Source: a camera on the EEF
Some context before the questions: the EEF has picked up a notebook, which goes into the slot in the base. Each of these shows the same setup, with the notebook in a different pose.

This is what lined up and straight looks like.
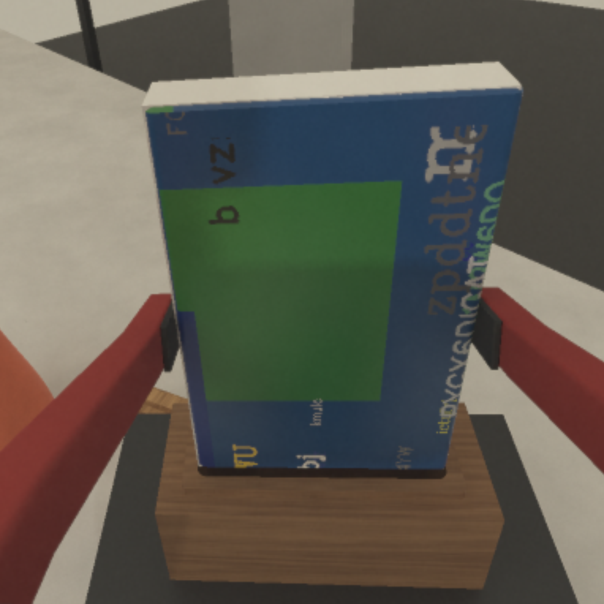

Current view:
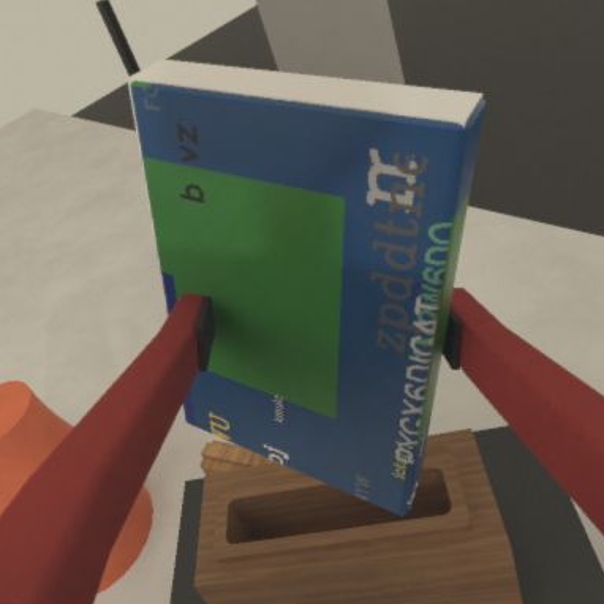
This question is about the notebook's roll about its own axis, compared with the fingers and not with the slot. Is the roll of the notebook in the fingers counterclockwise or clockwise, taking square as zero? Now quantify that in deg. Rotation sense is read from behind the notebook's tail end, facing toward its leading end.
Clockwise, 27°
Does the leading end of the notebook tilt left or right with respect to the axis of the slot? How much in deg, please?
Left, 15°
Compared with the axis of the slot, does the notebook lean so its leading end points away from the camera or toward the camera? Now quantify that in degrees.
Away, 5°
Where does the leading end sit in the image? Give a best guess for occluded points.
(295, 448)
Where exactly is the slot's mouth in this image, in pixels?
(331, 506)
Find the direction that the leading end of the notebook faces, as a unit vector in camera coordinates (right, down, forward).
[0.08, 0.82, 0.56]

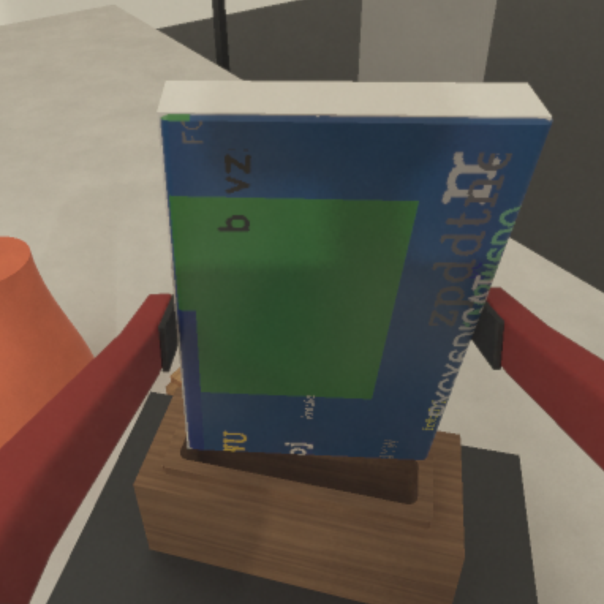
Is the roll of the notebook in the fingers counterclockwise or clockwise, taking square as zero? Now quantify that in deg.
0°
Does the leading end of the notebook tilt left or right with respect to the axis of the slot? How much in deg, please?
Left, 4°
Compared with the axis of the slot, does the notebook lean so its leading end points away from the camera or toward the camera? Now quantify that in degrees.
Away, 6°
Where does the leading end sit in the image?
(305, 434)
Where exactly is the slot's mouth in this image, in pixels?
(295, 458)
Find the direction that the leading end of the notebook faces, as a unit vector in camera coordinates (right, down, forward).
[0.02, 0.76, 0.65]

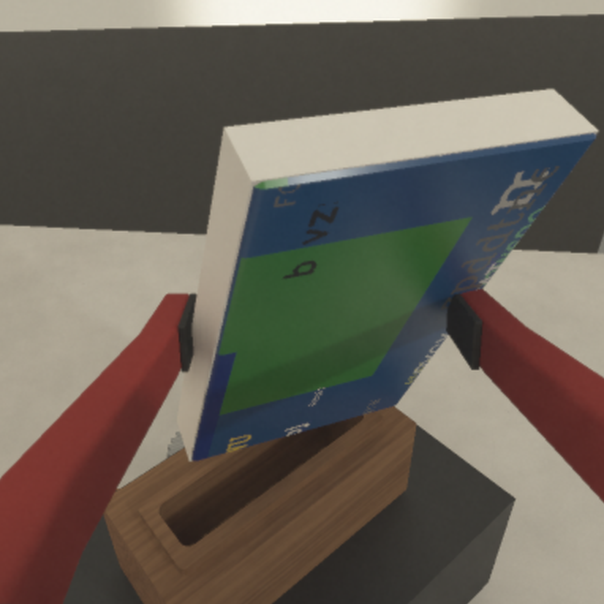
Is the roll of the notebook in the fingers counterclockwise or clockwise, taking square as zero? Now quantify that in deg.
Counterclockwise, 21°
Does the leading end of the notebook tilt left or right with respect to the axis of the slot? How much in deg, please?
Left, 12°
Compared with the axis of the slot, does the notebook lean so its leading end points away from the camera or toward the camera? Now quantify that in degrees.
Away, 15°
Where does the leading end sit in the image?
(290, 411)
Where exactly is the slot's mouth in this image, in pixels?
(266, 460)
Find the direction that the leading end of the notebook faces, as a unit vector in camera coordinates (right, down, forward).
[-0.12, 0.64, 0.76]

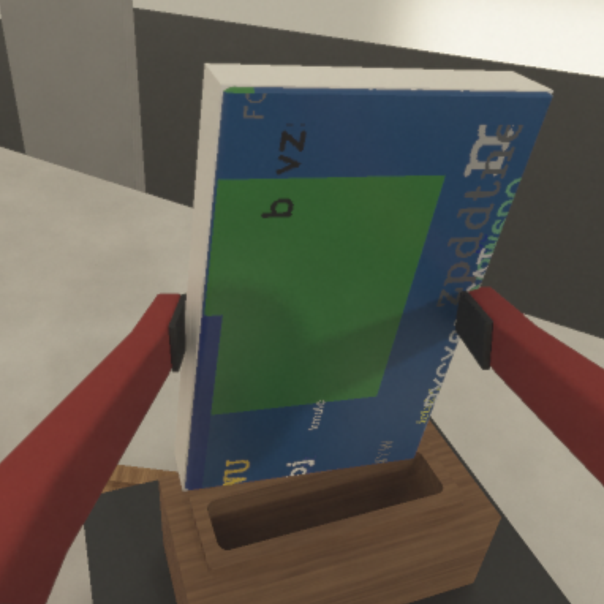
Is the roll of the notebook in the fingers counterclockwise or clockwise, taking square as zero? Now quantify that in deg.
Counterclockwise, 18°
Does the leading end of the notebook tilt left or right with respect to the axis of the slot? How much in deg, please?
Left, 5°
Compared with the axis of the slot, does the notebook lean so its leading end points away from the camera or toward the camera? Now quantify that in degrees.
Toward, 3°
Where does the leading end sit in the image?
(296, 455)
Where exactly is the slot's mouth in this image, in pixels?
(327, 496)
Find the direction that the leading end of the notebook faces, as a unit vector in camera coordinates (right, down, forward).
[-0.09, 0.85, 0.52]

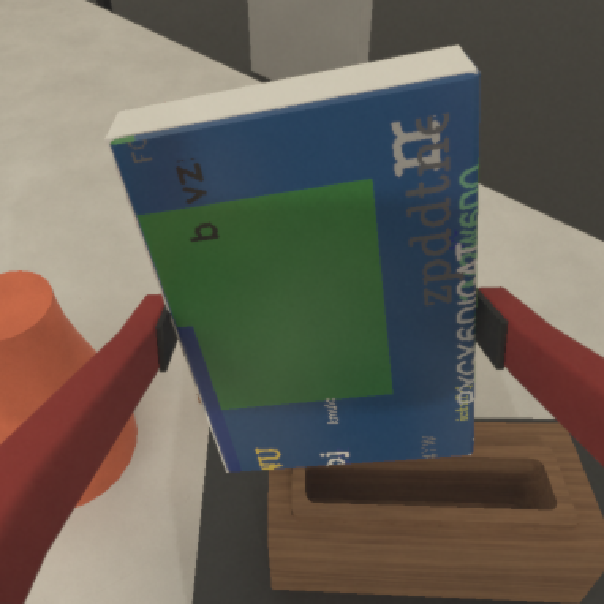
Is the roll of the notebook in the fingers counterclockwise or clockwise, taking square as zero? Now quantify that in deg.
0°
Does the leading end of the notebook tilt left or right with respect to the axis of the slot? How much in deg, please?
Right, 9°
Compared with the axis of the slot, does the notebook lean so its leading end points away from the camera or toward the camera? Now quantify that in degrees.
Toward, 2°
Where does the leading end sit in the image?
(343, 444)
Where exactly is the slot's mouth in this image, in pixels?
(424, 480)
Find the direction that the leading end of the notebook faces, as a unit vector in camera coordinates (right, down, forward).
[0.23, 0.79, 0.56]

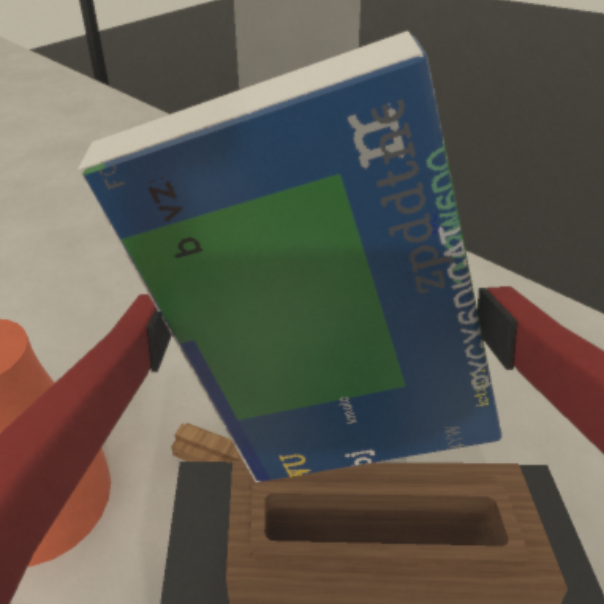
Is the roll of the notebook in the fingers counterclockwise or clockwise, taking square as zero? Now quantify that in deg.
0°
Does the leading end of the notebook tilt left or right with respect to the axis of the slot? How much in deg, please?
Right, 16°
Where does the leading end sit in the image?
(370, 443)
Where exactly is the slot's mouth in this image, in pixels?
(381, 518)
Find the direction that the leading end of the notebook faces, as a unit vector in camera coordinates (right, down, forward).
[0.37, 0.77, 0.52]

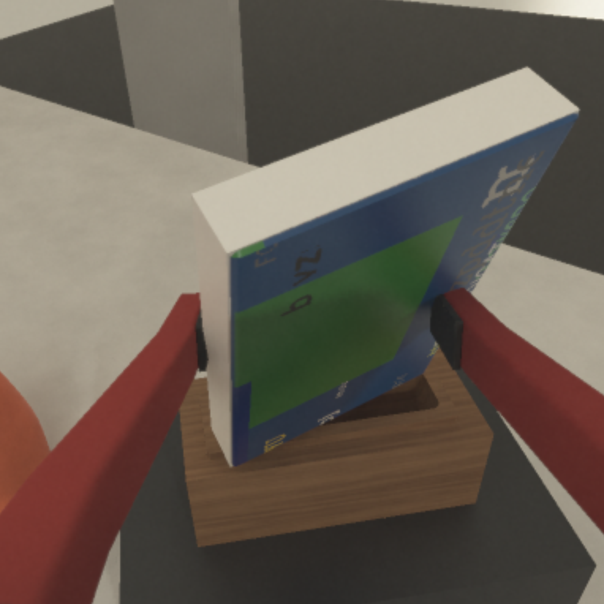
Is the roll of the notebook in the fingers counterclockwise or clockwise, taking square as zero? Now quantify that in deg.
Counterclockwise, 28°
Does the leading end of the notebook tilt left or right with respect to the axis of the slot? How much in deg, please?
Left, 6°
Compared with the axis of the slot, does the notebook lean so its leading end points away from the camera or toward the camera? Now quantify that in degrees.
Away, 19°
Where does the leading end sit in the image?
(320, 398)
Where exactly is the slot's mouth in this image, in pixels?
(324, 404)
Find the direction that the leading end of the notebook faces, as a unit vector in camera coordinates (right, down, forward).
[0.03, 0.58, 0.82]
